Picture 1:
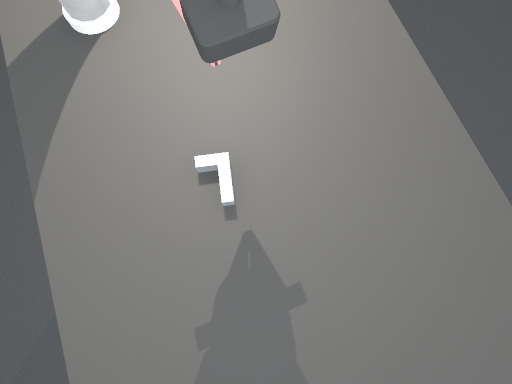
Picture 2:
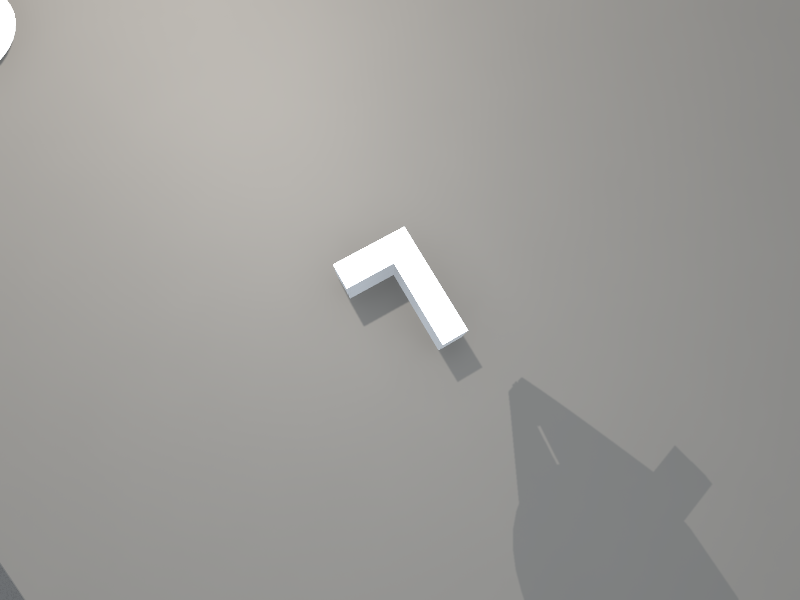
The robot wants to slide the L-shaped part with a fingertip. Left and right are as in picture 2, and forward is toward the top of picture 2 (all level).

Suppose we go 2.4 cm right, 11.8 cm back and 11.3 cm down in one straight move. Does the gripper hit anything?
No.
